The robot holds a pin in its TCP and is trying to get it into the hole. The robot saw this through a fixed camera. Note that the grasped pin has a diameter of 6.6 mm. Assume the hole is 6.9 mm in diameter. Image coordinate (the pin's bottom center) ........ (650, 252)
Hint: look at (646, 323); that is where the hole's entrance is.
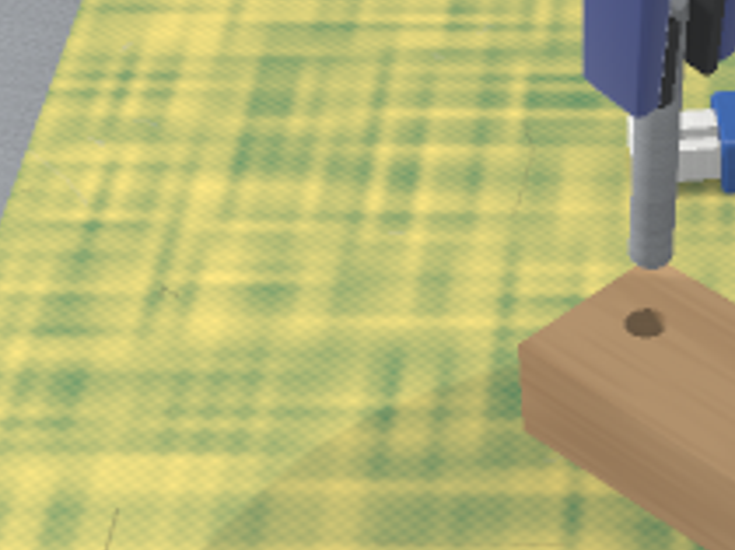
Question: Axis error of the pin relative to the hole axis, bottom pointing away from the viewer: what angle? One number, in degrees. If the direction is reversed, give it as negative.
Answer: +10

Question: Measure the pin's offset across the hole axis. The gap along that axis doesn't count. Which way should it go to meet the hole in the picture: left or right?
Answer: Left

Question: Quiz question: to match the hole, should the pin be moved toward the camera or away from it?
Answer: Away from it

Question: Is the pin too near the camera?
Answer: Yes

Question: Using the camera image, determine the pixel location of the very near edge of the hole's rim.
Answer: (647, 337)

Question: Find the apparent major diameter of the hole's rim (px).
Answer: 44 px

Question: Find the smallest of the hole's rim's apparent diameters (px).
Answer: 29 px

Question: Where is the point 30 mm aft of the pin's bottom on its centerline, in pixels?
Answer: (658, 110)

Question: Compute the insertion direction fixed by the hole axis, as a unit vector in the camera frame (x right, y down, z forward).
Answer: [-0.01, 0.82, 0.57]

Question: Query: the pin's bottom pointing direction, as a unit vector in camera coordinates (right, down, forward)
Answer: [-0.07, 0.72, 0.69]

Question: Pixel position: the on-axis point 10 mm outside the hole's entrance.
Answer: (645, 272)

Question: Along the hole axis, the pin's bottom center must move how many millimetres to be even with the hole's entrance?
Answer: 19.7 mm

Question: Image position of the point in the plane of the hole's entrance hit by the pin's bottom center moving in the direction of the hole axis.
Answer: (653, 353)
